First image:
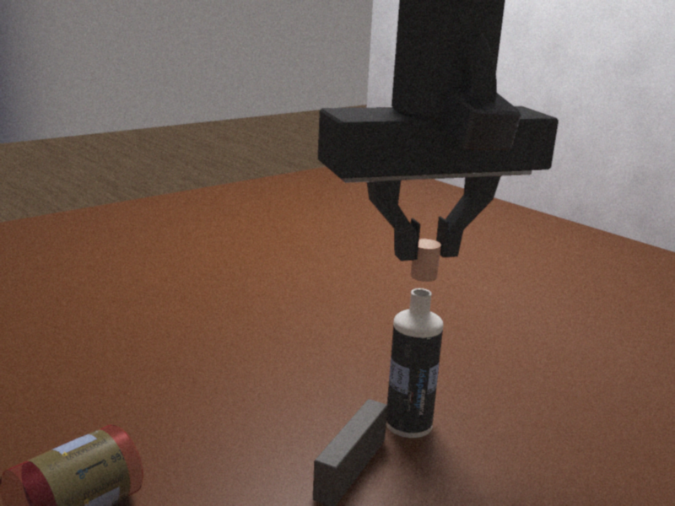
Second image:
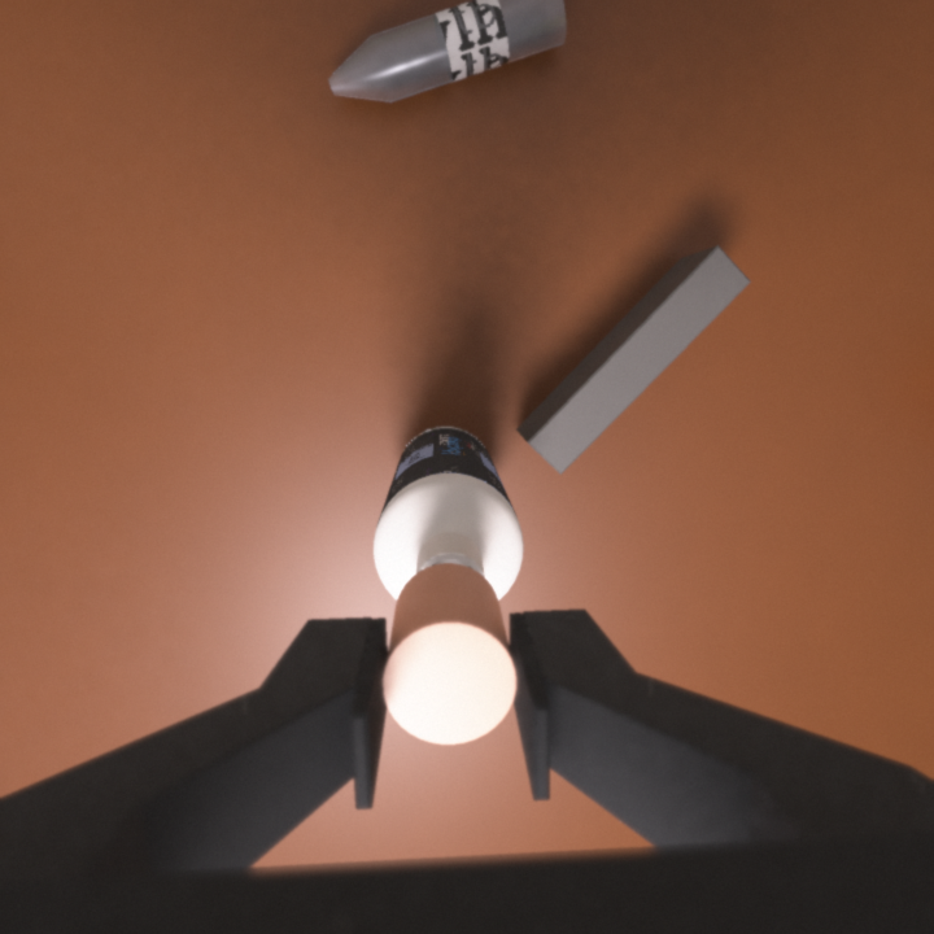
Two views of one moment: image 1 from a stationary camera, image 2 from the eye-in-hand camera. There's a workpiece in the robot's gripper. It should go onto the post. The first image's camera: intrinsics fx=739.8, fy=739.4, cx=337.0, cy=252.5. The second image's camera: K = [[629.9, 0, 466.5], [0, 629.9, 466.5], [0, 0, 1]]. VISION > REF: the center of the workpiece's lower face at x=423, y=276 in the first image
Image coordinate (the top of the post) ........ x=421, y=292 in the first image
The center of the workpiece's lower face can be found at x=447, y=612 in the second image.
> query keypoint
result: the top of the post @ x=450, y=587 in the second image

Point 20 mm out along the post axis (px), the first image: x=423, y=265
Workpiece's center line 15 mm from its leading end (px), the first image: x=425, y=256
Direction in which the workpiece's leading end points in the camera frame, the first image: [-0.05, 0.93, 0.36]
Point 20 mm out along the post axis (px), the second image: x=452, y=633
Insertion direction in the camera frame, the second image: [-0.04, -0.19, 0.98]
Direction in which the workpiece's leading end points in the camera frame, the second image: [-0.04, -0.19, 0.98]
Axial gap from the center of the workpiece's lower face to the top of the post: 11.9 mm
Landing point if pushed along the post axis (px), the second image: x=447, y=586
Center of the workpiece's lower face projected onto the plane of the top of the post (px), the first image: x=422, y=292

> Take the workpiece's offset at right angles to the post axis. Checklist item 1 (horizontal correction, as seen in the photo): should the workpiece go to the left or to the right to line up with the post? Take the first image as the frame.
Left

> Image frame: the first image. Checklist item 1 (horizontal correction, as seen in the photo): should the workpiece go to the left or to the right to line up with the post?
Left
